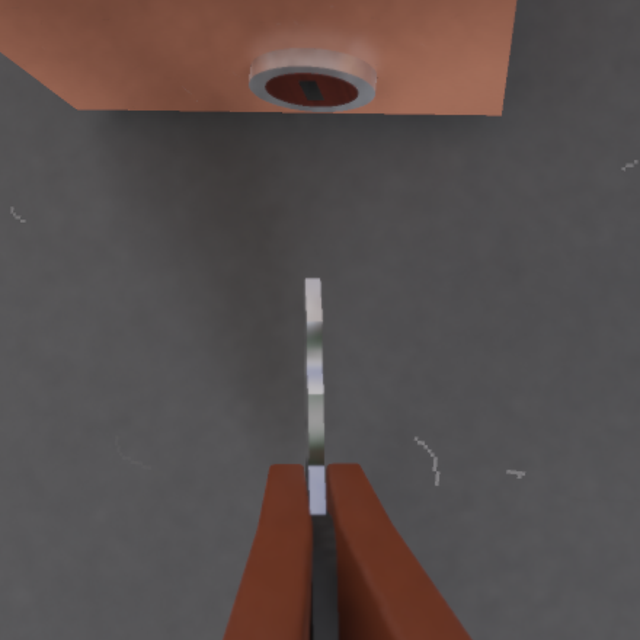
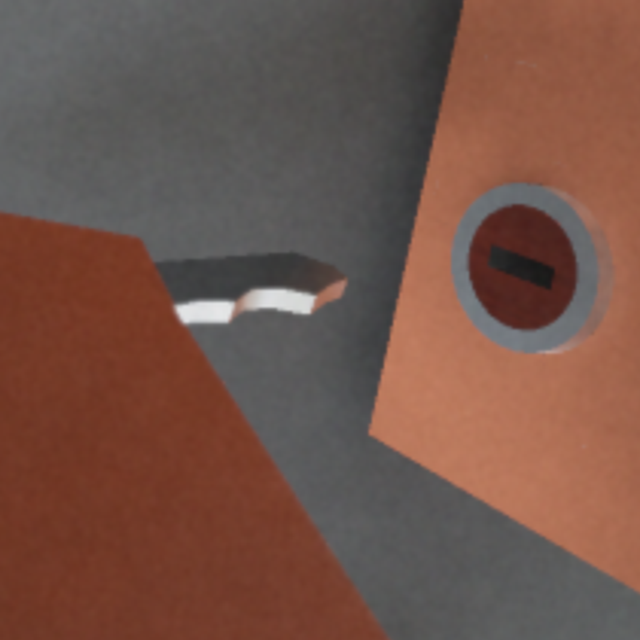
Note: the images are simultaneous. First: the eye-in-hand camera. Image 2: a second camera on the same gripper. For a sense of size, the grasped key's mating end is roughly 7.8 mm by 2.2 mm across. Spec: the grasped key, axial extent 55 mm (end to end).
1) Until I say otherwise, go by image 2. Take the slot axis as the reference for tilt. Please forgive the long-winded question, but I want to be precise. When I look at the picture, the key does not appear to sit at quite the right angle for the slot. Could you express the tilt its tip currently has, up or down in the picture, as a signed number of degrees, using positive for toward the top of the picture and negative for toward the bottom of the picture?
+6.3°
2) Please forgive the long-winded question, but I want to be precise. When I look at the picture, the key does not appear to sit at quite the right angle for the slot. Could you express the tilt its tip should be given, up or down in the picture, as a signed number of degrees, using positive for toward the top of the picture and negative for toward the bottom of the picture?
-6.3°
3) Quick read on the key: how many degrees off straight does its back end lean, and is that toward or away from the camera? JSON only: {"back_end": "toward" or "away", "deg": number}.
{"back_end": "away", "deg": 1.8}
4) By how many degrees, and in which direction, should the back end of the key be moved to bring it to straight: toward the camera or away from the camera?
1.8°, toward the camera
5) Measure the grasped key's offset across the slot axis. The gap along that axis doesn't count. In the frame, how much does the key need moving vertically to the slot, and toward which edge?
2.8 mm, toward the top edge
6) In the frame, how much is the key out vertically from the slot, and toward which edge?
2.8 mm, toward the bottom edge
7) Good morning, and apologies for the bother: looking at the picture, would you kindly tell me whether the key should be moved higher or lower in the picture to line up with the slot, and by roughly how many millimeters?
Higher, by 2.8 mm
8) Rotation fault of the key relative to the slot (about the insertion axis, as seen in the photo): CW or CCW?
CW
